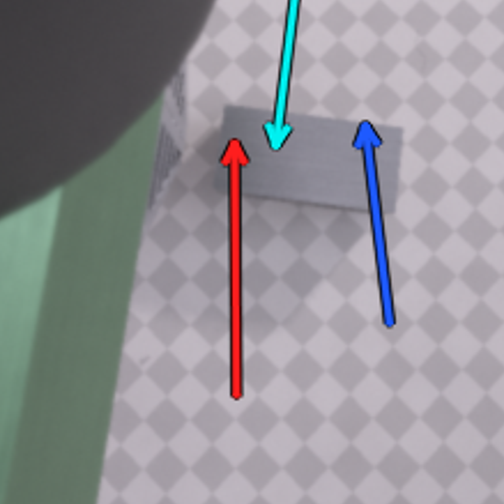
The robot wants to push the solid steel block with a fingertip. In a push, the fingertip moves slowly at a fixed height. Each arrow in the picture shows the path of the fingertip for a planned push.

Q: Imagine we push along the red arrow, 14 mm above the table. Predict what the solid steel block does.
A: It slides, and turns clockwise by about 40° (seen from above).

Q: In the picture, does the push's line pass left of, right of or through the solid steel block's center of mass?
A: Left of it

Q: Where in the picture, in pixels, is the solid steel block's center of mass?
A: (305, 161)

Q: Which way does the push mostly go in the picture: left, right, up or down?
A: up
